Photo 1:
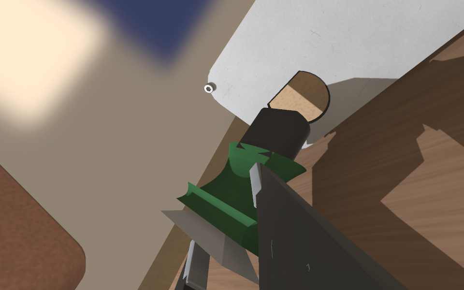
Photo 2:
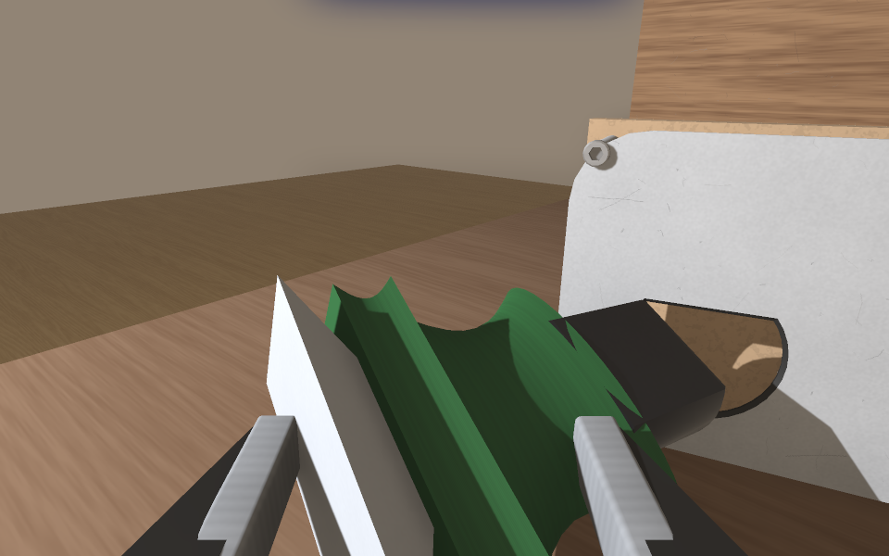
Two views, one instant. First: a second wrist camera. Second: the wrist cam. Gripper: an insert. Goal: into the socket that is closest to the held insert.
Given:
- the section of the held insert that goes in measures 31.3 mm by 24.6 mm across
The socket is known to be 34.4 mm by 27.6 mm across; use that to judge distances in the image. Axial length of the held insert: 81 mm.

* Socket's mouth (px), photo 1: (297, 100)
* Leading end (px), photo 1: (286, 118)
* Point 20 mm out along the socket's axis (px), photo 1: (293, 119)
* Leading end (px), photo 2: (662, 365)
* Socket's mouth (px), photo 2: (699, 351)
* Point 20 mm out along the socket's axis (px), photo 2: (701, 391)
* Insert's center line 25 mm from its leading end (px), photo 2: (585, 390)
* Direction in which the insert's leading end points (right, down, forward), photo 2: [0.85, -0.13, 0.51]
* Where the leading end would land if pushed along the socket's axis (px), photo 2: (664, 346)
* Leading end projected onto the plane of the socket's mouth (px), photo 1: (288, 108)
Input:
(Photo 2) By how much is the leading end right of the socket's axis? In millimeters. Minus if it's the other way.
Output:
-7.8
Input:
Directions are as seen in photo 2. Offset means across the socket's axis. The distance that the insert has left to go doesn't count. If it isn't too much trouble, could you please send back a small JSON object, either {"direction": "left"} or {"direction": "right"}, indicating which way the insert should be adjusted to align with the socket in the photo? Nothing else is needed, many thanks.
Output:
{"direction": "right"}
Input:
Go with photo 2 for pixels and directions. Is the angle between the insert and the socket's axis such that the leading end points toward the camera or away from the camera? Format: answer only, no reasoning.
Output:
Away
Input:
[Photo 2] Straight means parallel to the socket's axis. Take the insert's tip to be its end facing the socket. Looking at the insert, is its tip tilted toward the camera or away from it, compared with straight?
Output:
away
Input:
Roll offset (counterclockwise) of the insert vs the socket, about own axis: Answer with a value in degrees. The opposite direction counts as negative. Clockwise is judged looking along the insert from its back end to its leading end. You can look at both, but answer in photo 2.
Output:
-28
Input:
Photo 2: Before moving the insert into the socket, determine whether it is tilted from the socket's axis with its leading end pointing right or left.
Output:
Right
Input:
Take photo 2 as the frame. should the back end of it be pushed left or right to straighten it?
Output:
right
